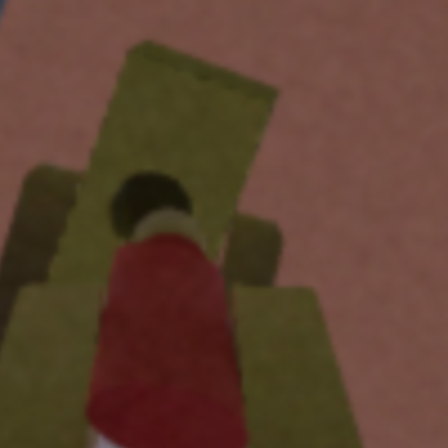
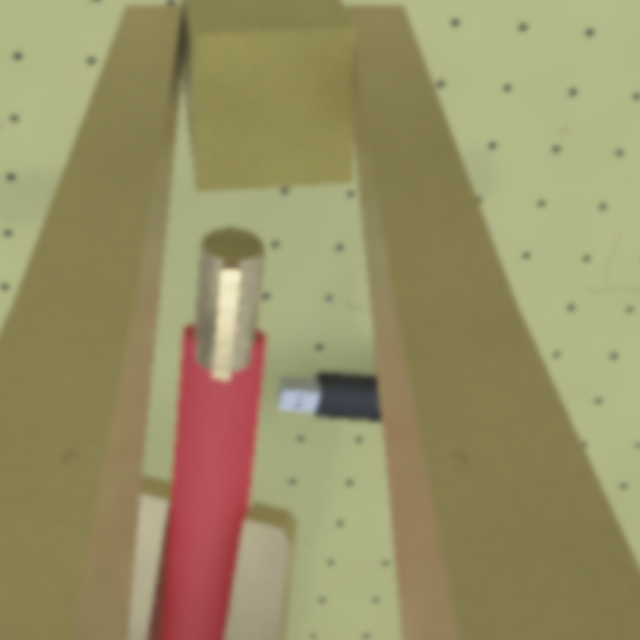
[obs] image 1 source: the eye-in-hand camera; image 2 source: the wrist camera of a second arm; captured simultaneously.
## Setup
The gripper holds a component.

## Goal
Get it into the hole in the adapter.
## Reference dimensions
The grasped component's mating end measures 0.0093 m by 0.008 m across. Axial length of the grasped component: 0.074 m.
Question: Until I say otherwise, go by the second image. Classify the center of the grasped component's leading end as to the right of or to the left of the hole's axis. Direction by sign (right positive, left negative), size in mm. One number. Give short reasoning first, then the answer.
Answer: Tip at (232, 244), hole at (261, 133)
Gap along the axis ≈ 15.0 mm
Pushed straight in, it lands at (230, 135)
Its miss has a component of 30.7 px left
Scale that way ≈ 8.32 px/mm
Offset = 30.7 / 8.32 = 3.7 mm
So: -3.7
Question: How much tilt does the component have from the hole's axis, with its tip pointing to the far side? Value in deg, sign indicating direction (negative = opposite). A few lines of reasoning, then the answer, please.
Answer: Tip at (232, 244)
50 mm back along its center line: (205, 551)
If it were straight, that would be at (240, 562)
The difference has a component of 10.0 px to the far side
At about 5.39 px/mm, that's 10.0 / 5.39 = 1.9 mm
Its back end leans asin(1.9 / 50) = 2° that way, so its tip points to the near side
So: -2
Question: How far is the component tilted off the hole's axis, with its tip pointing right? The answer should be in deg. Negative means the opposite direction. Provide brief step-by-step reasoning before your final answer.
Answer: Tip at (232, 244)
50 mm back along its center line: (205, 551)
If it were straight, that would be at (240, 562)
The difference has a component of 34.8 px left
At about 7.24 px/mm, that's 34.8 / 7.24 = 4.8 mm
Its back end leans asin(4.8 / 50) = 6° that way, so its tip points right
So: 6
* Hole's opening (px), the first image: (151, 211)
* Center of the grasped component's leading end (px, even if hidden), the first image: (168, 246)
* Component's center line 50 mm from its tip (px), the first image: (167, 347)
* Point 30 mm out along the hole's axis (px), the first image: (116, 258)
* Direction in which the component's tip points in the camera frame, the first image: [-0.01, -0.17, 0.99]
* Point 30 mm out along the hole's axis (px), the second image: (264, 344)
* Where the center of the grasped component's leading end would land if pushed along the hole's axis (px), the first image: (181, 223)
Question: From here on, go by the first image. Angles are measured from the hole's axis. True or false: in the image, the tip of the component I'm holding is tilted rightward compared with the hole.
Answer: False
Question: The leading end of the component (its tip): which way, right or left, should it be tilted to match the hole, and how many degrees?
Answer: Right, 6°
